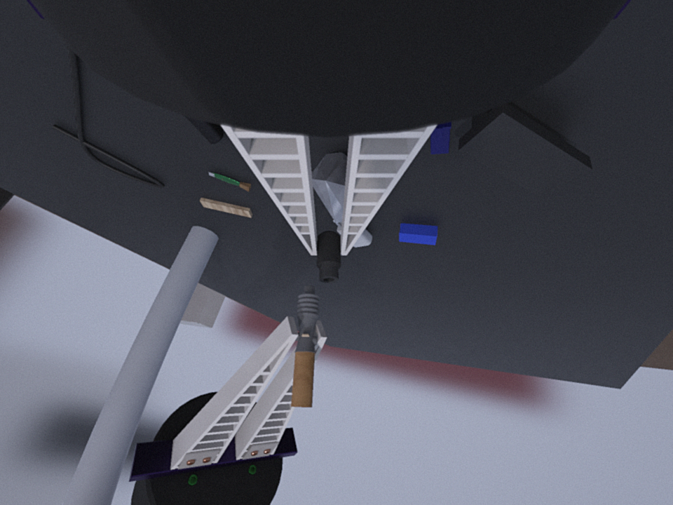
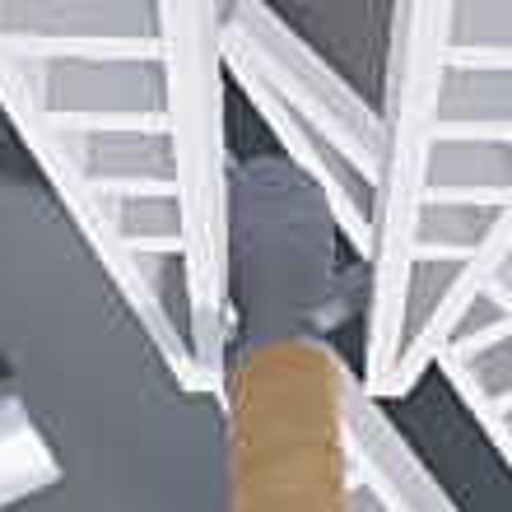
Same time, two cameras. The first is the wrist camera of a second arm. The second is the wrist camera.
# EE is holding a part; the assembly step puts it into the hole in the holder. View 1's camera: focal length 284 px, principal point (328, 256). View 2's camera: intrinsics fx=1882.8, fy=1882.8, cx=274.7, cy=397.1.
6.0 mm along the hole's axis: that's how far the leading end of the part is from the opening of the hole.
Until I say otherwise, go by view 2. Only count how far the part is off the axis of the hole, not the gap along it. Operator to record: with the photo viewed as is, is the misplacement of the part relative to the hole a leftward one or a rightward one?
Rightward
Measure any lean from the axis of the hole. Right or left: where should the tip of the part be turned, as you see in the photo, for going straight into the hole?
right
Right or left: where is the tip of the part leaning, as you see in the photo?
left
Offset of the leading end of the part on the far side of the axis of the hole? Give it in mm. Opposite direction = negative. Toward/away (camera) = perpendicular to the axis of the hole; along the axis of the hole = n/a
-1.1
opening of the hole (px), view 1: (328, 279)
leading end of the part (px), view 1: (309, 287)
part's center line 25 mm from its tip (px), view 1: (306, 340)
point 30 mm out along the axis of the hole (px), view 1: (328, 340)
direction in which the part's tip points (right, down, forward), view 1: [0.03, -0.89, 0.45]
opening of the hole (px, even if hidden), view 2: (149, 148)
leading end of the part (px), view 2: (269, 179)
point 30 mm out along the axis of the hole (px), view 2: (127, 339)
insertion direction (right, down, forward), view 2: [0.01, -0.60, 0.80]
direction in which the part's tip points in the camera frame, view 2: [-0.03, -0.60, 0.80]
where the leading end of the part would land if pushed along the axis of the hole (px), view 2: (270, 146)
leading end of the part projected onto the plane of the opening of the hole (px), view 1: (309, 275)
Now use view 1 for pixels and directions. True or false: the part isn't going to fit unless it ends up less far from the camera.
False
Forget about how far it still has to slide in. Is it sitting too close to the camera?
Yes
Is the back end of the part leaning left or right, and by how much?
Left, 1.9°
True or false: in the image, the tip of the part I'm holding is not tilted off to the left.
True
